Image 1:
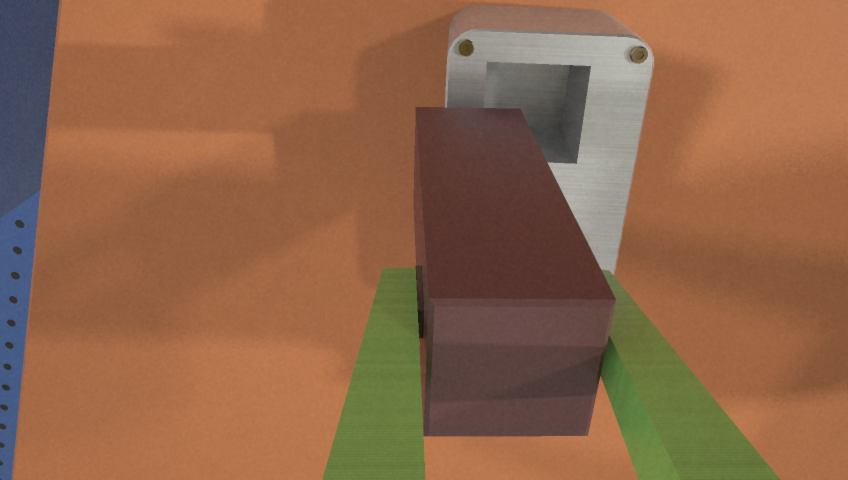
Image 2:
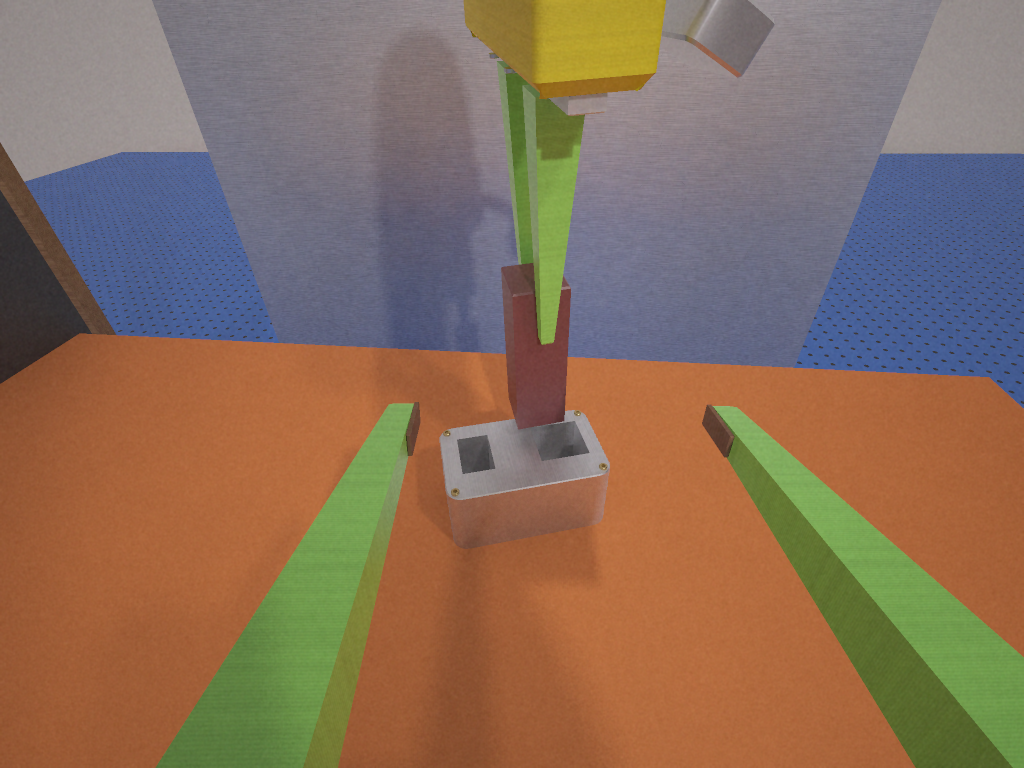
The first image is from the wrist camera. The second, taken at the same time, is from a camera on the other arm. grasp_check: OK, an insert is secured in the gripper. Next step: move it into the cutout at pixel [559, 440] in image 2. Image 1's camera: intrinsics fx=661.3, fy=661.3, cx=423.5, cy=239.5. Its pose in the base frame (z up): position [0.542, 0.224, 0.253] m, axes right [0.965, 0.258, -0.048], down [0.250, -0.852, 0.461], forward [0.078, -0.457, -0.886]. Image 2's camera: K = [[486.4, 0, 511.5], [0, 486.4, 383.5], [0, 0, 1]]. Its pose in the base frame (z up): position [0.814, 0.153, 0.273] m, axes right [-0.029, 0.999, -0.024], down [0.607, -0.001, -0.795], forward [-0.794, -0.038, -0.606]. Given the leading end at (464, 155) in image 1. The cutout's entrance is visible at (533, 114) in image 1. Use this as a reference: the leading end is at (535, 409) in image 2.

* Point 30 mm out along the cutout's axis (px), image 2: (560, 404)

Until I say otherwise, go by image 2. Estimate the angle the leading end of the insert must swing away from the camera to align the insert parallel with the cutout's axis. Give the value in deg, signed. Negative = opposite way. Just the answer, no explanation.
-5
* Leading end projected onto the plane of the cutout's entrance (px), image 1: (464, 144)
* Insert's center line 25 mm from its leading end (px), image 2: (535, 382)
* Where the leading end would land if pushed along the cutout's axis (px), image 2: (535, 421)
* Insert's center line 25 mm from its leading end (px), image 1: (472, 190)
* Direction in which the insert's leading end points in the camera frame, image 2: [0.04, 0.74, 0.67]
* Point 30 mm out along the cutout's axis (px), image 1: (544, 146)
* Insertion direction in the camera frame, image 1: [0.05, -0.46, 0.89]

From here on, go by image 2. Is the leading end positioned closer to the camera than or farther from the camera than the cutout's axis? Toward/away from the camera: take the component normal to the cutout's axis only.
Farther

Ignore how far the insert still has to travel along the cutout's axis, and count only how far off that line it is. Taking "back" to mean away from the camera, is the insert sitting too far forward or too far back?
too far back

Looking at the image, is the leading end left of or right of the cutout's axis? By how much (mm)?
16 mm left

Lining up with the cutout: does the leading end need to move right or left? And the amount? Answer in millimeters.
16 mm right
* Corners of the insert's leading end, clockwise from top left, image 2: (510, 398), (550, 392), (562, 421), (519, 429)

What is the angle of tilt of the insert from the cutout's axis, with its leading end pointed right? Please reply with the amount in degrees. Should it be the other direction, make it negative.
0
